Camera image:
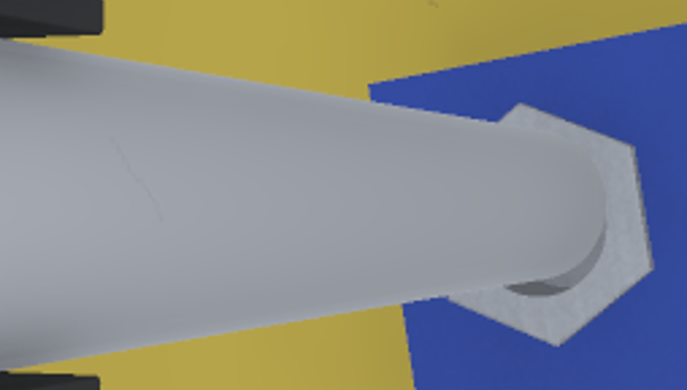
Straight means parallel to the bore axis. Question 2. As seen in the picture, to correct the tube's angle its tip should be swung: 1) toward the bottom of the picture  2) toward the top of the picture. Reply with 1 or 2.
2
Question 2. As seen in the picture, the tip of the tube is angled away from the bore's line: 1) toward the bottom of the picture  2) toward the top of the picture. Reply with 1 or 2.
1
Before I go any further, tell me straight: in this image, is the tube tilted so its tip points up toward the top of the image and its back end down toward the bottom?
No
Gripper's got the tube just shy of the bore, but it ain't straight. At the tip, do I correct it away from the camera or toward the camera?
Away
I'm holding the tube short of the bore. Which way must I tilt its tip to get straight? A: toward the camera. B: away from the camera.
B
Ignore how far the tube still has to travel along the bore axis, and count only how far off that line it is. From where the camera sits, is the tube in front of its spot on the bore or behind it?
in front
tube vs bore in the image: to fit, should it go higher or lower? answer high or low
low
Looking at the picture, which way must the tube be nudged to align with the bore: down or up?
Down
